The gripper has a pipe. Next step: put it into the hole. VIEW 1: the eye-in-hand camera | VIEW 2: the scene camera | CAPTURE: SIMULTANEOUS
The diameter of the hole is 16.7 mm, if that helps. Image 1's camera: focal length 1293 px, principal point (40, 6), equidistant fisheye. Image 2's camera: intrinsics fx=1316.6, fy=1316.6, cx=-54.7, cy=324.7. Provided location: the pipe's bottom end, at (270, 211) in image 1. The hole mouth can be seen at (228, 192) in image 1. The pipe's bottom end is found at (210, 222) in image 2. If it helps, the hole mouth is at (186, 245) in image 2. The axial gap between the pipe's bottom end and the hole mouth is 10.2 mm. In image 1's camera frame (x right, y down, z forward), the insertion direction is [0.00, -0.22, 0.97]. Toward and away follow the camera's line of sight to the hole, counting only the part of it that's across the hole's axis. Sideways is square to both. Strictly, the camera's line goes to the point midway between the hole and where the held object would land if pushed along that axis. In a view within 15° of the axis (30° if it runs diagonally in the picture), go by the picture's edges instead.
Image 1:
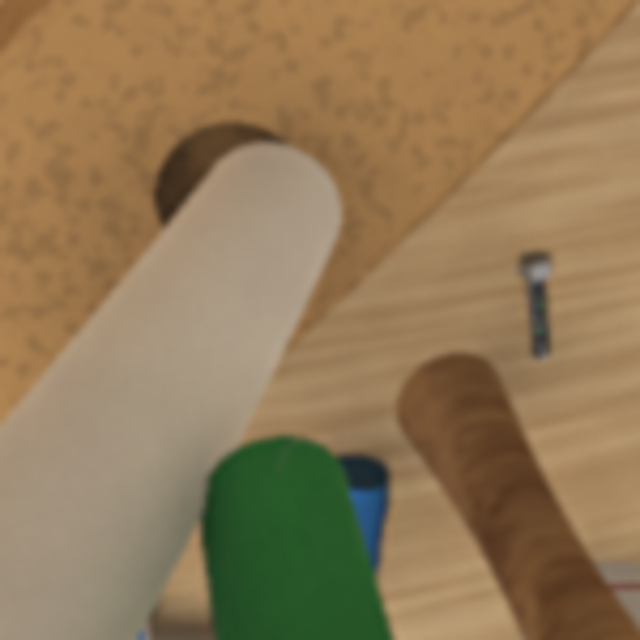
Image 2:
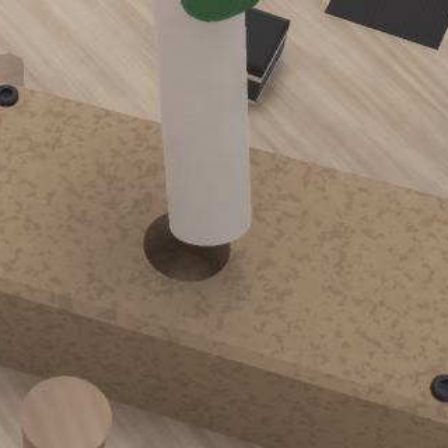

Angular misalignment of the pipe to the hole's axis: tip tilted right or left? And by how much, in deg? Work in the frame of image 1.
19.9° right
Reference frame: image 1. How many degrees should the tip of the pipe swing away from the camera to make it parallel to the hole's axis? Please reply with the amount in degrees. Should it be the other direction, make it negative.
-9.6
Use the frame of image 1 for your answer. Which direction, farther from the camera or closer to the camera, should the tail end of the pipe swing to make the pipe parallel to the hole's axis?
farther
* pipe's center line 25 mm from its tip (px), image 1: (208, 310)
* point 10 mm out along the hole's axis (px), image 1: (241, 227)
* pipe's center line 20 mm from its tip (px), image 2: (205, 128)
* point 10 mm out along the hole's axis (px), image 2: (193, 214)
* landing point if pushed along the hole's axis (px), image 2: (202, 253)
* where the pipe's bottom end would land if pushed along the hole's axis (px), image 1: (255, 176)
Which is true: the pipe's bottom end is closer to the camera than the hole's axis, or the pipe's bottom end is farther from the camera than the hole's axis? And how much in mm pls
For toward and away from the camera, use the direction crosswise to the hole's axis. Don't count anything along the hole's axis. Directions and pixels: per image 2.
1.1 mm closer
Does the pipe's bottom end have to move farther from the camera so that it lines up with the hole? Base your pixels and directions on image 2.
yes
